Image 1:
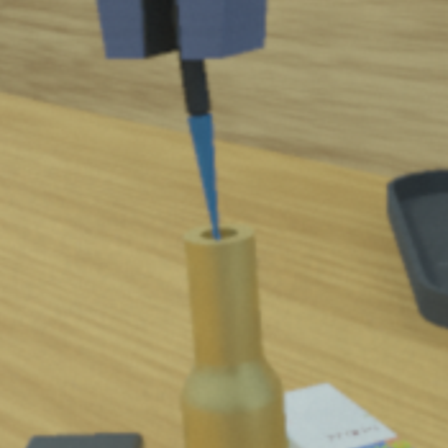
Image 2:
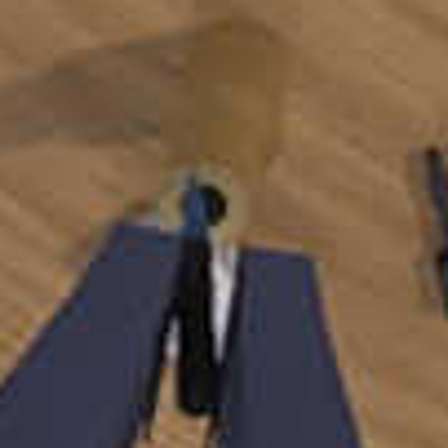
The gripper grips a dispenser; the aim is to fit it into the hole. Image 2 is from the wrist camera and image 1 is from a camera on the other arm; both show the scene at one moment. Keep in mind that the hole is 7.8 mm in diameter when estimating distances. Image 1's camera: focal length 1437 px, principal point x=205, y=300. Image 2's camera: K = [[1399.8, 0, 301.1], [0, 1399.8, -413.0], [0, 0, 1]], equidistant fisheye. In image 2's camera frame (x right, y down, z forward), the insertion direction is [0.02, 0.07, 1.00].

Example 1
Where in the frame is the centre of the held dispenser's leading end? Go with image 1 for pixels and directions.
x=217, y=240
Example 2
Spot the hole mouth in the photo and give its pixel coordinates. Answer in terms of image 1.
x=219, y=233
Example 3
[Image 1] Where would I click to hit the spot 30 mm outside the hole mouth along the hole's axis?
x=206, y=85
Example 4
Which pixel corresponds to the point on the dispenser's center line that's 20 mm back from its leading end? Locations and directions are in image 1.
x=203, y=139
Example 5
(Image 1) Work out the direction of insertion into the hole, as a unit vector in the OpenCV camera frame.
[0.08, 0.94, 0.33]
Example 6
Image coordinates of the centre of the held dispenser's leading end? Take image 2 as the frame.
x=193, y=174
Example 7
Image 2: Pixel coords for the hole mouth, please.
x=203, y=205
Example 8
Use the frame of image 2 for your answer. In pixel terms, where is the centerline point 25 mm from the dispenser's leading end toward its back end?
x=194, y=251
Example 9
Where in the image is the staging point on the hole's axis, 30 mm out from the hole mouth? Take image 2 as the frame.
x=183, y=283
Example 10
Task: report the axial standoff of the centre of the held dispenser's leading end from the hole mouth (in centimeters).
0.02
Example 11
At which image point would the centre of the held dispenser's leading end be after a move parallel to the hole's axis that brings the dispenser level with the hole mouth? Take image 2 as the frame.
x=193, y=174
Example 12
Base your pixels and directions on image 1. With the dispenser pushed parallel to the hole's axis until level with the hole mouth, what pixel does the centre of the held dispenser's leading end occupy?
x=217, y=241
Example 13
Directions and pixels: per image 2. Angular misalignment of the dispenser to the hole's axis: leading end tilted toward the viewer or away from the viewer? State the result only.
toward
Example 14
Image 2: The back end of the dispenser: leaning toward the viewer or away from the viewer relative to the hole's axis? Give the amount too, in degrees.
4 deg away
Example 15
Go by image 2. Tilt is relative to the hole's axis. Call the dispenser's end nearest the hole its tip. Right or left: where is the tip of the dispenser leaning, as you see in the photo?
left
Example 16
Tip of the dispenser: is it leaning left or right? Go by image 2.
Left.
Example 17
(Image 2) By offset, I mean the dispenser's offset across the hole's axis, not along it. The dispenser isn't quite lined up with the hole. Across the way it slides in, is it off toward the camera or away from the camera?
toward
